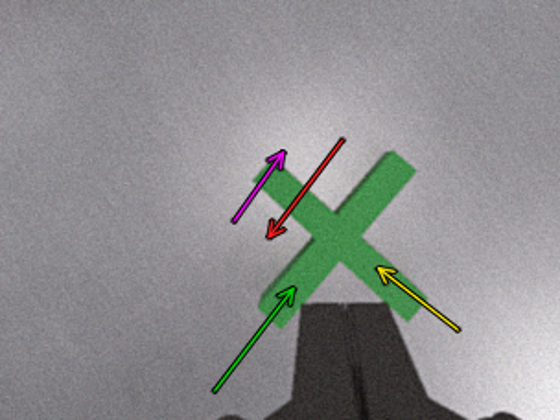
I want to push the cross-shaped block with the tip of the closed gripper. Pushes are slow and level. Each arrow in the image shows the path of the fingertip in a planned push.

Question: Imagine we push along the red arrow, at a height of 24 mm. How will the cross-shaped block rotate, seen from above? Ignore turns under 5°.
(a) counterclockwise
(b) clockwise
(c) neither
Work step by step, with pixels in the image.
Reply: The push goes from [342, 140] to [269, 236].
In the image, it goes mostly down.
The center of mass is at [336, 234].
The push's line passes left of the center of mass.
Pushing down, left of the center of mass, turns it counterclockwise.
Answer: a
